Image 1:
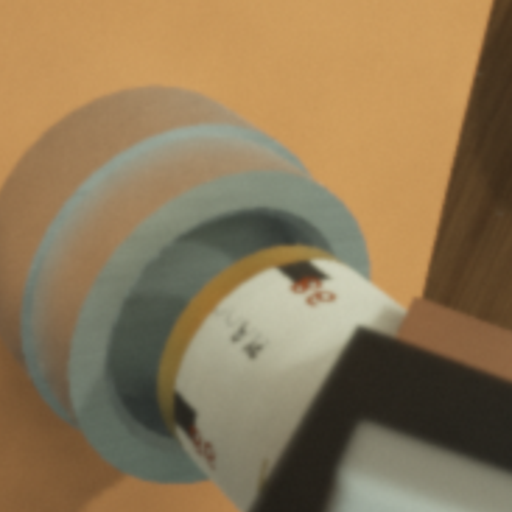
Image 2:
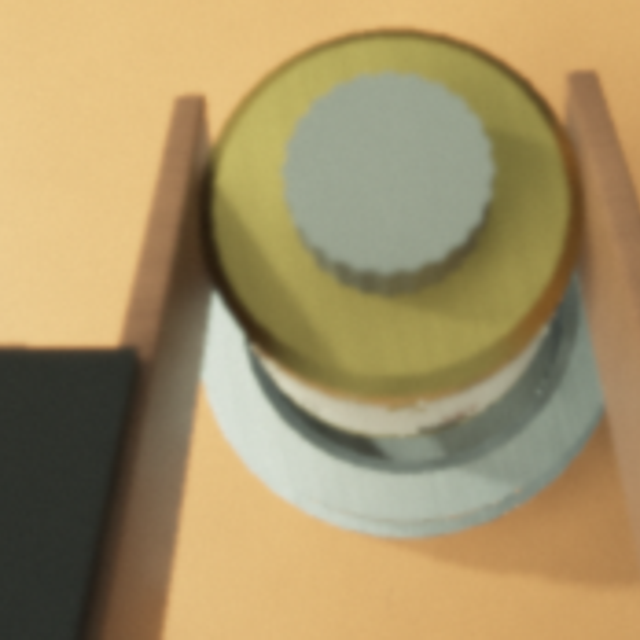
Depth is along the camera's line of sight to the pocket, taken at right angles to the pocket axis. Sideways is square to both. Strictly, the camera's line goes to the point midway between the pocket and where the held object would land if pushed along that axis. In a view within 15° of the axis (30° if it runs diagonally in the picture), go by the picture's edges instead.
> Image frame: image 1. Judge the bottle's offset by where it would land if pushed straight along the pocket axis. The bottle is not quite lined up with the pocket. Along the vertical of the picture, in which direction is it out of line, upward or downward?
Upward
